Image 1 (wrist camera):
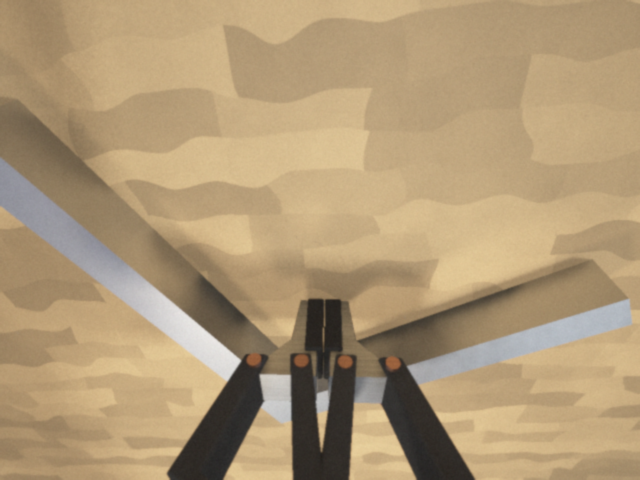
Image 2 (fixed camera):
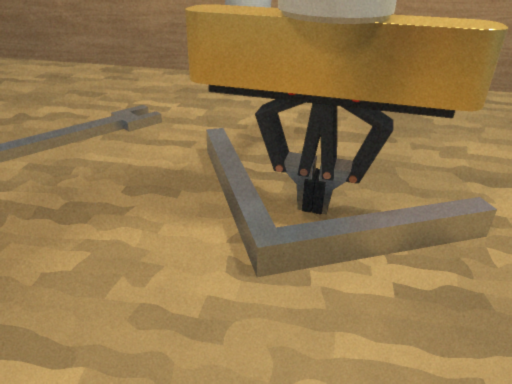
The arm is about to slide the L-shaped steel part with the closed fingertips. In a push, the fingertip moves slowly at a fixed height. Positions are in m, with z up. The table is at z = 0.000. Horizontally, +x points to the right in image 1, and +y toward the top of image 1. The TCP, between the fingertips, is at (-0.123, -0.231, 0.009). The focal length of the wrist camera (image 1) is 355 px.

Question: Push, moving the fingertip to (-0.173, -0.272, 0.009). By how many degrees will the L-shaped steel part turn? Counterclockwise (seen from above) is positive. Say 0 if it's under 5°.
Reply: 0

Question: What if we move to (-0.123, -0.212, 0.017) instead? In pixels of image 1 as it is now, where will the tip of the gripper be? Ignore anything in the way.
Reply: (324, 294)

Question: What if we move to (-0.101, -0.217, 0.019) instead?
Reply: (383, 309)

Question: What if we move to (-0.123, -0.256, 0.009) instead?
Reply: (322, 353)

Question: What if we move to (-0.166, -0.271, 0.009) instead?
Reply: (231, 370)

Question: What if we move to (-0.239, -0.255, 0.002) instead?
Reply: (72, 332)

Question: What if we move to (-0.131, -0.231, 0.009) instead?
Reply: (303, 313)
